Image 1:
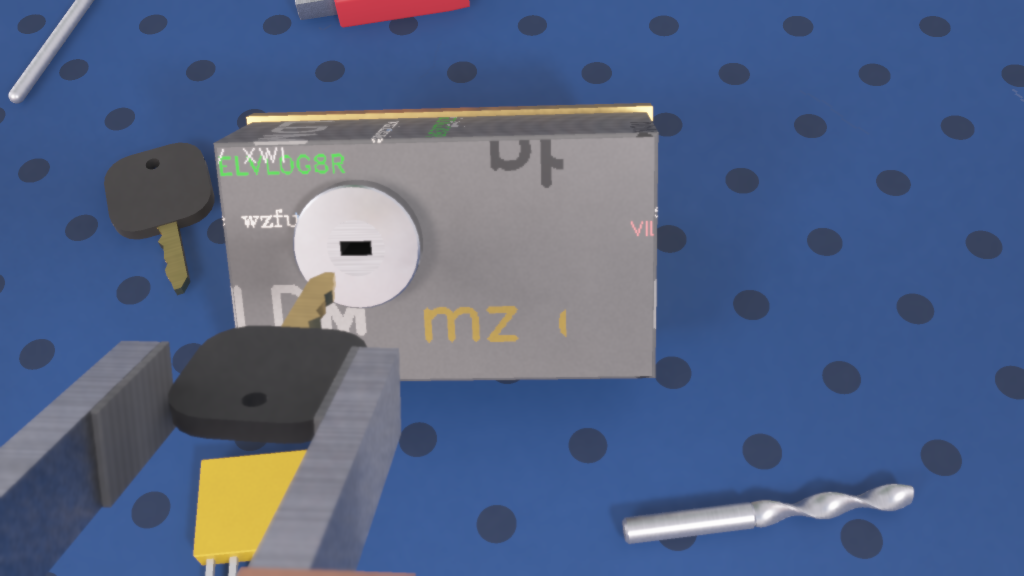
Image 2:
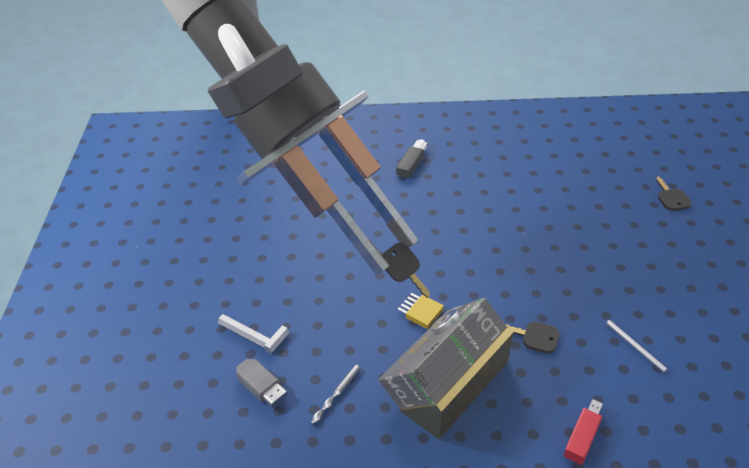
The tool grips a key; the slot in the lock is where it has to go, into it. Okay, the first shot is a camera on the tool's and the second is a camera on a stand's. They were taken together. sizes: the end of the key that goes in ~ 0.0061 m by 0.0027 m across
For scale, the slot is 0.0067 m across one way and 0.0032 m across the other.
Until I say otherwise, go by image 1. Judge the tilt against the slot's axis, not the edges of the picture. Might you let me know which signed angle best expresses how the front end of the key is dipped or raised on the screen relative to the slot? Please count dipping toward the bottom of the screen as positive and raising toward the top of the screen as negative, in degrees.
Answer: -10°

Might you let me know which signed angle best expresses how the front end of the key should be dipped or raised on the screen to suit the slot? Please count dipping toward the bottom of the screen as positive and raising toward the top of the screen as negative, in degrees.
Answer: +10°

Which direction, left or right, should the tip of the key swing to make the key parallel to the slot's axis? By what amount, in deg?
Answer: 4 deg left

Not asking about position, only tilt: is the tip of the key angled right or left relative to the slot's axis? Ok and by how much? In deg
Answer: 4 deg right
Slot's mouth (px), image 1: [355, 248]
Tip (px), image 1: [330, 278]
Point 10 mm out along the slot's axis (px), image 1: [346, 261]
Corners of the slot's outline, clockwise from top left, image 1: [339, 241], [371, 240], [372, 255], [340, 256]
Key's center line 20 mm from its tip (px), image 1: [300, 330]
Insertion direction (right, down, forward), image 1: [0.05, -0.31, 0.95]
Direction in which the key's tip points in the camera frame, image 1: [0.11, -0.46, 0.88]
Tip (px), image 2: [428, 297]
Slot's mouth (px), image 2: [443, 319]
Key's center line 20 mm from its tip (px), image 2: [412, 277]
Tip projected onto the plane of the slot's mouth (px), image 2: [444, 318]
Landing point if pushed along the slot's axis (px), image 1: [351, 248]

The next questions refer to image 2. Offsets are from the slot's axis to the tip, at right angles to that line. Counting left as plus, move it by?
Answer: 0.7 mm

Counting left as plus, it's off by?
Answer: -0.7 mm
